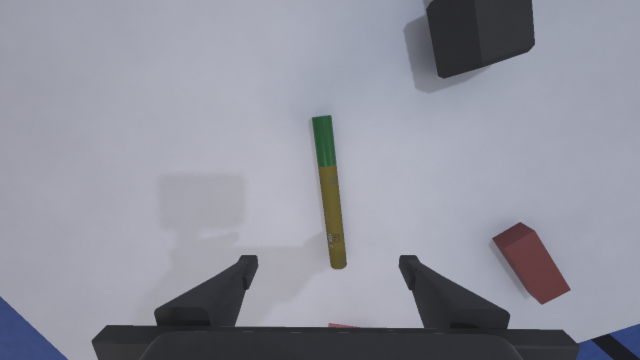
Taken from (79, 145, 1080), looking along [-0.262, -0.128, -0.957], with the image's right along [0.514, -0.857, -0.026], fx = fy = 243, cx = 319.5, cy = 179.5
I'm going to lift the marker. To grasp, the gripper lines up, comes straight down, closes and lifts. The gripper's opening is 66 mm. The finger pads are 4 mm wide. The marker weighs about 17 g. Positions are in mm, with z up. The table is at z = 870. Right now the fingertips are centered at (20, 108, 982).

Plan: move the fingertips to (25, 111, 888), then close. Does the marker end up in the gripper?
No.
